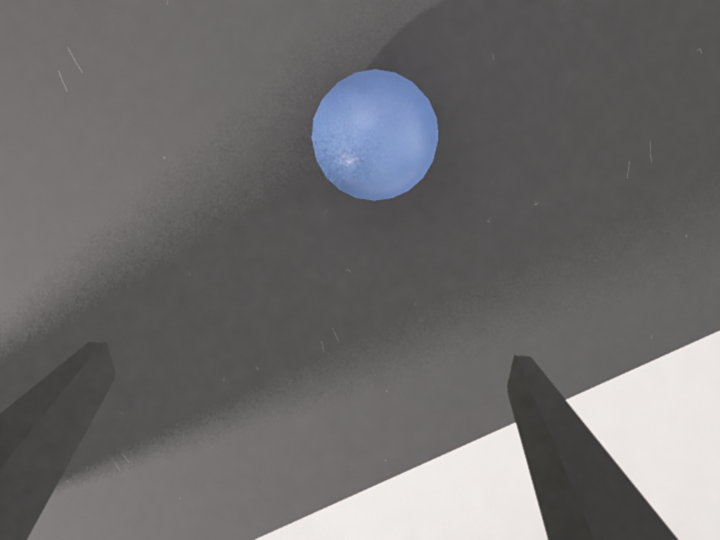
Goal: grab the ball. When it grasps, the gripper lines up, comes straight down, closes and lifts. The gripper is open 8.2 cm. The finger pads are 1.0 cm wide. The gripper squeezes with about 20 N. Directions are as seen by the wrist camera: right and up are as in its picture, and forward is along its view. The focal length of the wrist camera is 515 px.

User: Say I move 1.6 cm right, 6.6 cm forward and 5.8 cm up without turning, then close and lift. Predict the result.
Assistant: It's held firmly, and lifts cleanly.
